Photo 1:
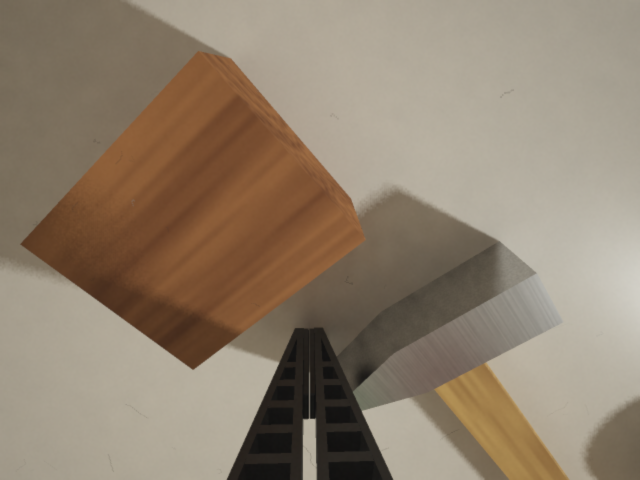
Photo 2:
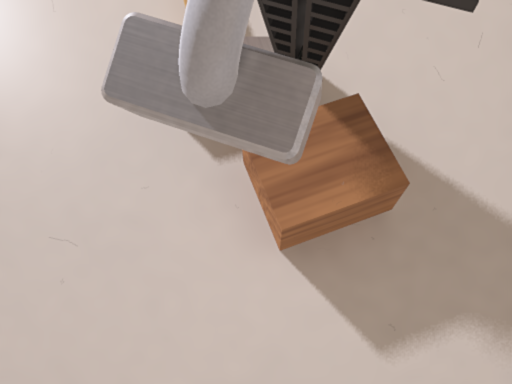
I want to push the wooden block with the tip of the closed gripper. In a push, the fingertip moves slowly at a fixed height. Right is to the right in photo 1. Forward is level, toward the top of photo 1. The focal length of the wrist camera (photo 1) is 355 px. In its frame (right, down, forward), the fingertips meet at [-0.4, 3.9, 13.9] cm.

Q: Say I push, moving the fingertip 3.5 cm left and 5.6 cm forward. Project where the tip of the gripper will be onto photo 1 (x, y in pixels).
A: [198, 202]

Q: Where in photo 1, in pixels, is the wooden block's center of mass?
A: [211, 217]

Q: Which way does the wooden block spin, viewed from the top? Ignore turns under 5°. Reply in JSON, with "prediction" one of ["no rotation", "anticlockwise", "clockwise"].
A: {"prediction": "clockwise"}
